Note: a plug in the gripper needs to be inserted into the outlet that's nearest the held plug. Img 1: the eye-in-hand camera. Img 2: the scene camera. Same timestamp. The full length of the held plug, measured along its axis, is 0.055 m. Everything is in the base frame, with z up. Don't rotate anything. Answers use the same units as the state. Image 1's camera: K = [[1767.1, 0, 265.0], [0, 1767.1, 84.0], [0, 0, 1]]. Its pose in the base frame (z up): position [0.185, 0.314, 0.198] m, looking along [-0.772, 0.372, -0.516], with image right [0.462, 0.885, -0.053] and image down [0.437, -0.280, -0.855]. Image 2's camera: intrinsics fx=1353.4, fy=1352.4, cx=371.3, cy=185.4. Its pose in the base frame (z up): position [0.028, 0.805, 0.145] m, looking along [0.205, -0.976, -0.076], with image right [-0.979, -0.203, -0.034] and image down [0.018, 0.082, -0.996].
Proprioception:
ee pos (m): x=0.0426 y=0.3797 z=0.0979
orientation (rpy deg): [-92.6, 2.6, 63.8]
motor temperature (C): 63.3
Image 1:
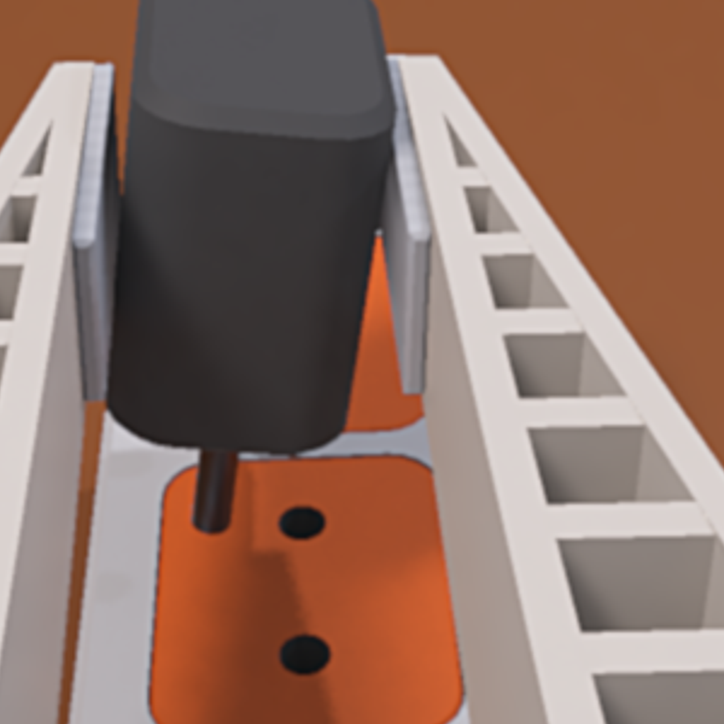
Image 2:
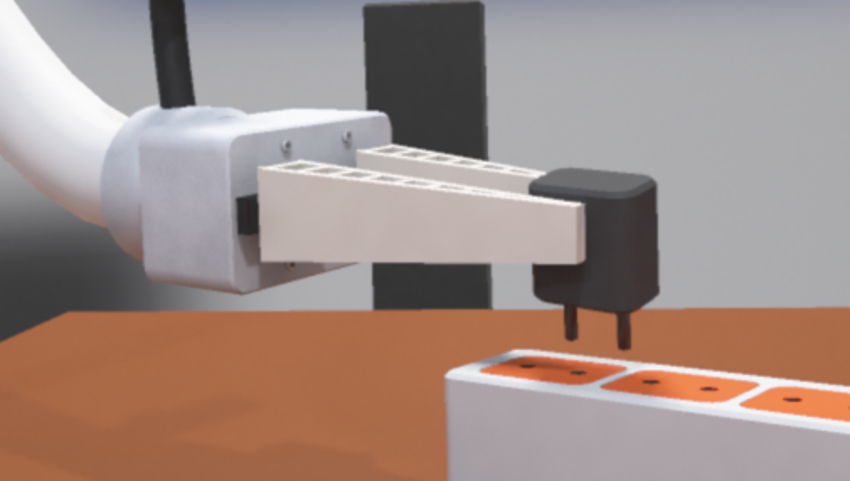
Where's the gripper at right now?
x=0.0426 y=0.3797 z=0.0979
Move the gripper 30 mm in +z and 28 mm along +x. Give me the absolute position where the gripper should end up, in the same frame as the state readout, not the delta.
x=0.0706 y=0.3797 z=0.1279
